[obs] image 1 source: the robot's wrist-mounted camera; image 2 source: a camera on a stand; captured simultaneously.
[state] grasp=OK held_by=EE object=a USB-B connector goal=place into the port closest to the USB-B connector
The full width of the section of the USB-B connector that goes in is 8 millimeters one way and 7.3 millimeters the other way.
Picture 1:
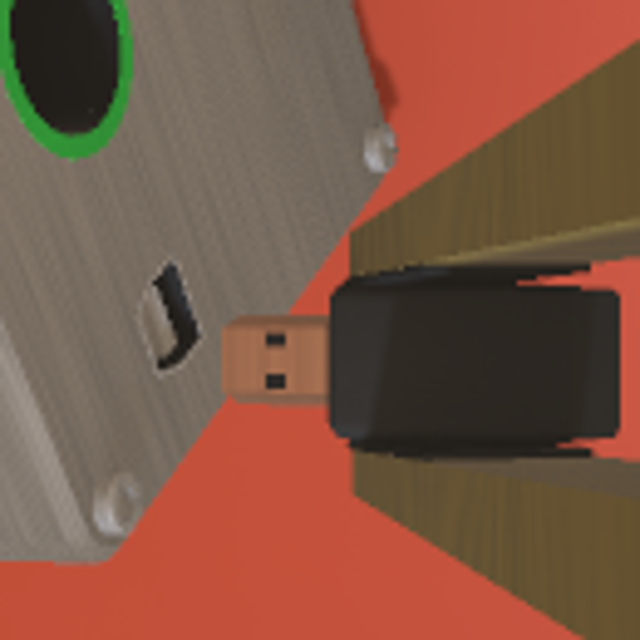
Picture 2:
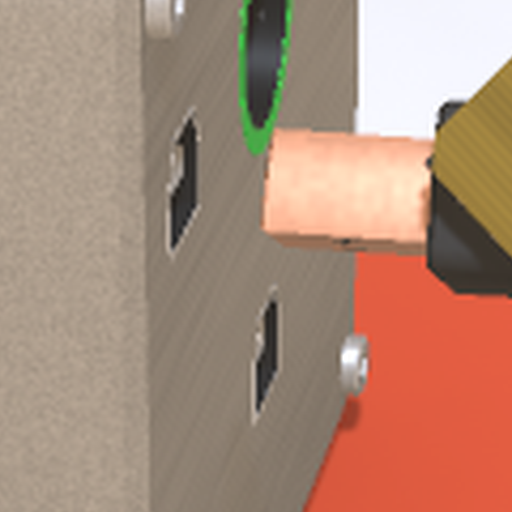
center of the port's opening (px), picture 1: x=168, y=320
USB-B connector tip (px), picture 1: x=241, y=359
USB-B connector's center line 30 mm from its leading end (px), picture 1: x=550, y=363
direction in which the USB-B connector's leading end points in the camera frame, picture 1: [-0.89, 0.00, 0.45]
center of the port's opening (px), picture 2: x=184, y=178
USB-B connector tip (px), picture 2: x=275, y=187
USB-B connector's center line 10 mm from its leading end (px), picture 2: x=416, y=196
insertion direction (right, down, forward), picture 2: [-0.99, -0.11, 0.10]
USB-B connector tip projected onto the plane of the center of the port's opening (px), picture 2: x=173, y=177
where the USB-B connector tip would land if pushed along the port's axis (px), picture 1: x=172, y=360

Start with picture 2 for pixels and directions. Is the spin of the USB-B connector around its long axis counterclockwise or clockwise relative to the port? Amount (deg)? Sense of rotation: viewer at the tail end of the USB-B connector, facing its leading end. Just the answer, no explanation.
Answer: clockwise, 34°

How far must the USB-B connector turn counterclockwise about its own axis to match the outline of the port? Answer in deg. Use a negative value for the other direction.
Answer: +34

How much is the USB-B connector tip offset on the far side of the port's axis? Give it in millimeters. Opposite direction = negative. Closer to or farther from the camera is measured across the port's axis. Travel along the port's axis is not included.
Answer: -3.7

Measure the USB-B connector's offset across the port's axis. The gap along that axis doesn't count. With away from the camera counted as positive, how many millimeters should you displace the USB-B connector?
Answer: 3.7 mm

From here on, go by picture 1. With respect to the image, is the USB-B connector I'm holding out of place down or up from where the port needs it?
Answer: down

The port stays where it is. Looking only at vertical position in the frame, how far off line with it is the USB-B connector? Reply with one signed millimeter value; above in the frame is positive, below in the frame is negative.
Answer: -3.7 mm
